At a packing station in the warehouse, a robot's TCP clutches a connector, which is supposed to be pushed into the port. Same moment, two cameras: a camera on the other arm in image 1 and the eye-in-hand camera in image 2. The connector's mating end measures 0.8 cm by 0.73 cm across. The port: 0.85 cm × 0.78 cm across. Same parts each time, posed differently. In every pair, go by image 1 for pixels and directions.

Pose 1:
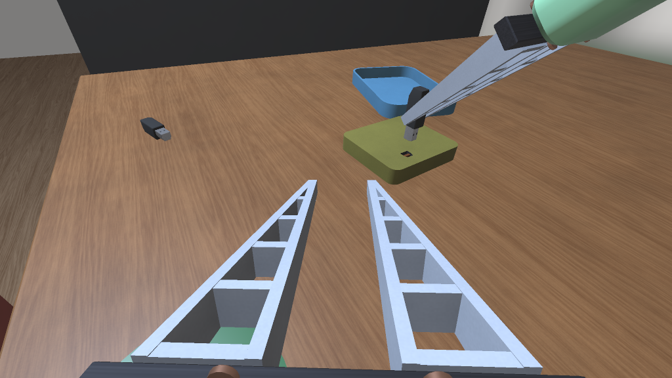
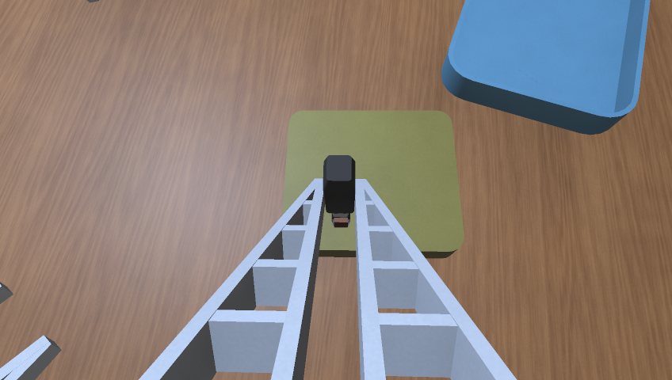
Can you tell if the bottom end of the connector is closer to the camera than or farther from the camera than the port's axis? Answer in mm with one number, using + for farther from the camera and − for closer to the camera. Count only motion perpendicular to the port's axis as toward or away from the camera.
0.0
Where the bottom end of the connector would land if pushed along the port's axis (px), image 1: [406, 154]
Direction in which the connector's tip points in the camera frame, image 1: [-0.04, 0.79, 0.62]

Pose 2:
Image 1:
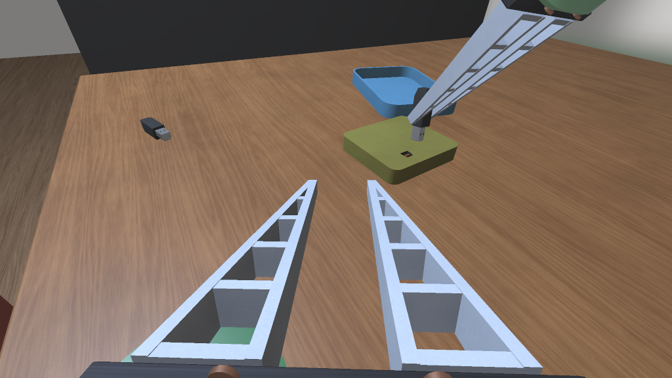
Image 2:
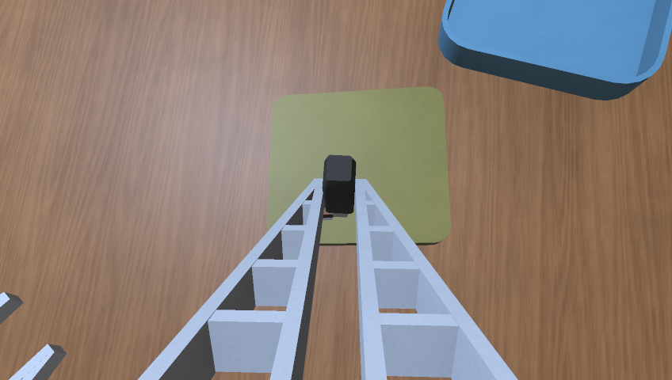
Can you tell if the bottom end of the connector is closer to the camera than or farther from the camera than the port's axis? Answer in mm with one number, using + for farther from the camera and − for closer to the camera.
6.2
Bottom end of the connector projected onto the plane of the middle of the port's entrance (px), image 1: [414, 151]
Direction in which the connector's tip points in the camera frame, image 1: [-0.04, 0.89, 0.45]

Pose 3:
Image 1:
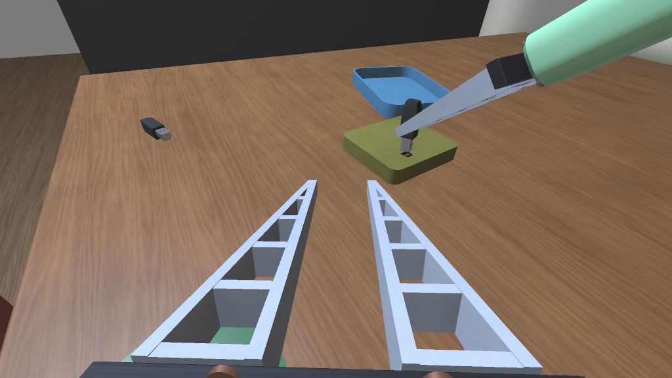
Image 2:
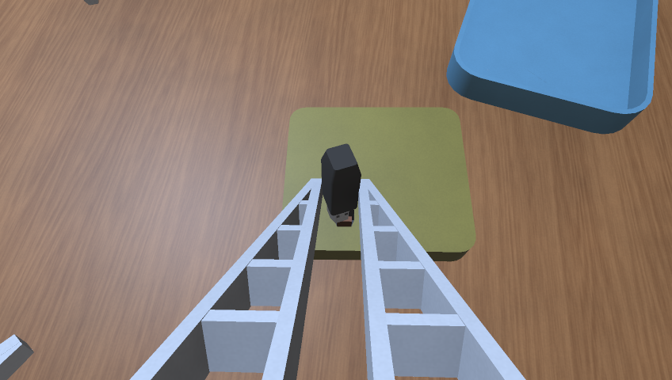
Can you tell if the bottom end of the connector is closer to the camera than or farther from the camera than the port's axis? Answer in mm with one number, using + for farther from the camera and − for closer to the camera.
-1.8
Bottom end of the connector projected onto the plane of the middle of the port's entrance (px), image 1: [405, 154]
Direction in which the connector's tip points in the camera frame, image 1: [-0.01, 0.84, 0.54]

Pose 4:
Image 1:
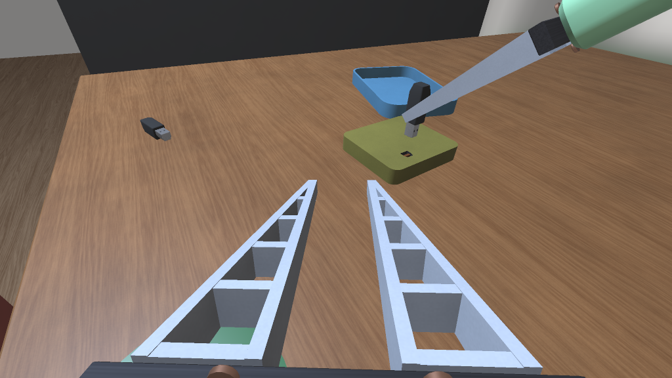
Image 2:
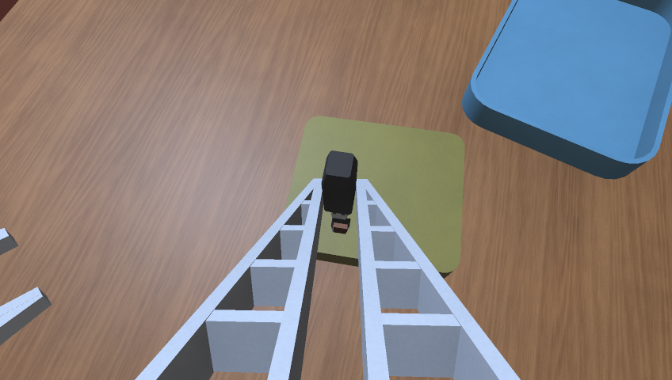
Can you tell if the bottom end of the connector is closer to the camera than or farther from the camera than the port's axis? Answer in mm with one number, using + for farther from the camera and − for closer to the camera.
0.0
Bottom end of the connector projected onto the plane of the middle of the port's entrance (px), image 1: [406, 154]
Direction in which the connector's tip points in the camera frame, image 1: [-0.04, 0.79, 0.61]

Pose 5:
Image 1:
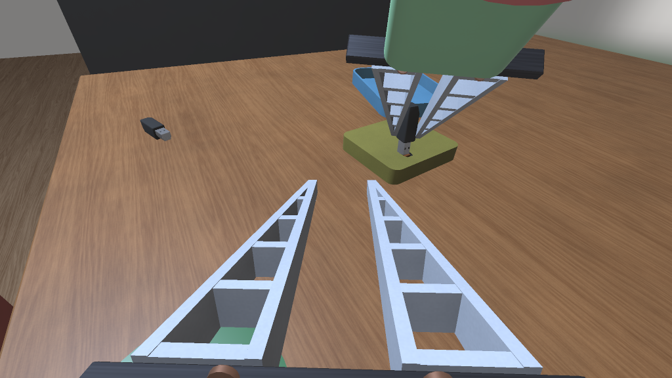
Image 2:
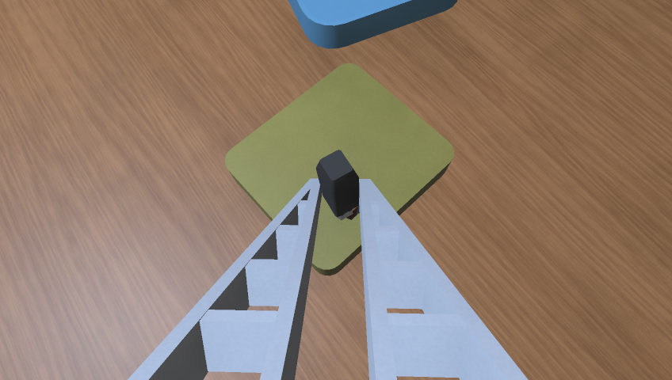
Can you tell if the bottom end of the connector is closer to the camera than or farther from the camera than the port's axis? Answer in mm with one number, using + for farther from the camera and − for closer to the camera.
-1.6
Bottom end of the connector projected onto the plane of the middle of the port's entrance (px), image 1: [403, 154]
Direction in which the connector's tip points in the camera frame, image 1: [0.00, 0.82, 0.58]

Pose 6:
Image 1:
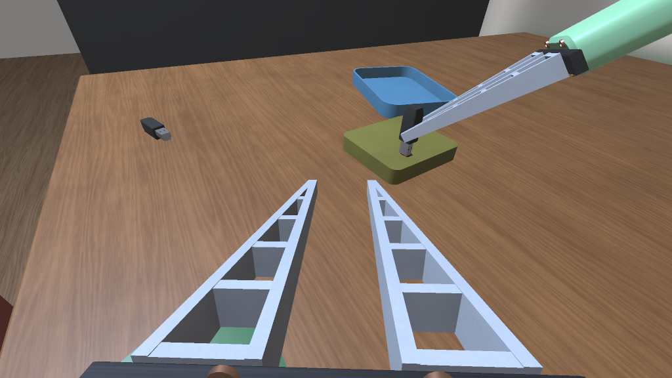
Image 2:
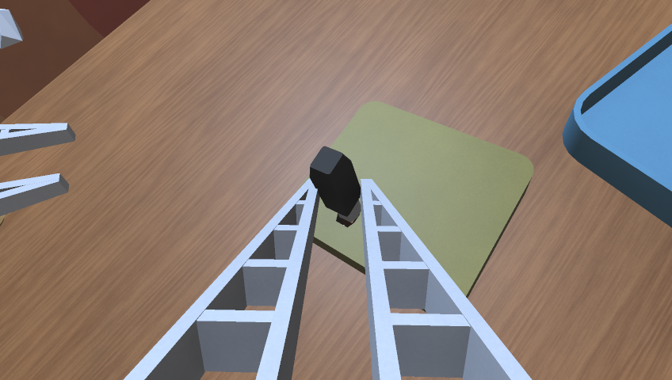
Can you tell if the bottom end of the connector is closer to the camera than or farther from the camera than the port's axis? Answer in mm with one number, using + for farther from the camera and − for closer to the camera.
1.4
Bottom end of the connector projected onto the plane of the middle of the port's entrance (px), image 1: [405, 153]
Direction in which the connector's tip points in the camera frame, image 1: [-0.04, 0.79, 0.62]
